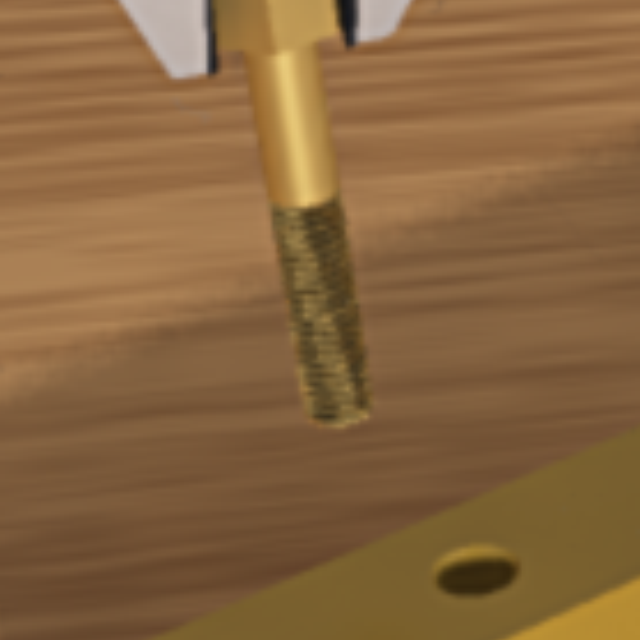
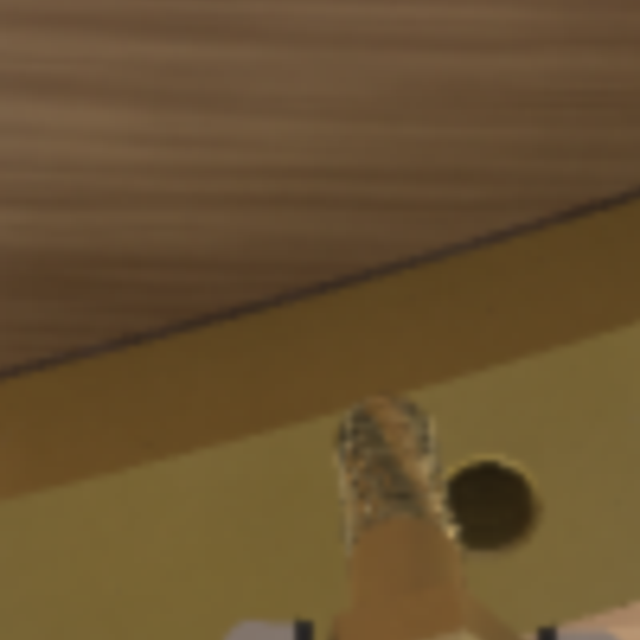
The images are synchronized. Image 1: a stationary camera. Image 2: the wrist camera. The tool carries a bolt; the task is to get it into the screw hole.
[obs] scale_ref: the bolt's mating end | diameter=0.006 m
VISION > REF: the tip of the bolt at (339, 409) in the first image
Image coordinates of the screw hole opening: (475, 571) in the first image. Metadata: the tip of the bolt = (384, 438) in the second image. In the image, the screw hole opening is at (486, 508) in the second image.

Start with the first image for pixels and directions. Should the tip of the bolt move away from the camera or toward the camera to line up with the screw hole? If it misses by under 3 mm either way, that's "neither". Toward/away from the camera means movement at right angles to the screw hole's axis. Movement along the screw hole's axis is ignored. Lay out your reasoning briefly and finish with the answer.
The first image: tip at (339, 409), screw hole at (475, 571)
The second image: tip at (384, 438), screw hole at (486, 508)
Let g be the gap along the axis, d the offset away from the first image's camera, and s the offset to the right in the first image
s ≈ -9.2 mm
In the first image it looks 14.6 mm out along the axis: 0.83 g + 0.55 d + 0.01 s = 14.6
In the second image it looks -5.7 mm out along the axis: 0.38 g - 0.83 d + 0.42 s = -5.7
Solving: g = 12.5 mm, d = 7.9 mm
=> Toward

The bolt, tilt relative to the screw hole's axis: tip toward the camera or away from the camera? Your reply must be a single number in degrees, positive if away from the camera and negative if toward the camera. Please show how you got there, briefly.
If it were straight, the bolt would be seen about 60° from end-on
It's seen about 60° from end-on
Its back end leans 60 - 60 = 0°
=> 0

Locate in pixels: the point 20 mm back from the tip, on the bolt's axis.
(303, 190)

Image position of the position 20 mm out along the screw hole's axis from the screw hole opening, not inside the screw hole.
(448, 360)

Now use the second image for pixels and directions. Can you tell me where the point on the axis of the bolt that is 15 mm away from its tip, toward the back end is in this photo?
(399, 531)

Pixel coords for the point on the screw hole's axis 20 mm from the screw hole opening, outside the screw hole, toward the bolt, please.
(522, 631)

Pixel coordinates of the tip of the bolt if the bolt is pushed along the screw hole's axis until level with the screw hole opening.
(373, 376)

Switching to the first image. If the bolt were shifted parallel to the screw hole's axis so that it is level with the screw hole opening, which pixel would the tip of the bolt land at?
(359, 535)
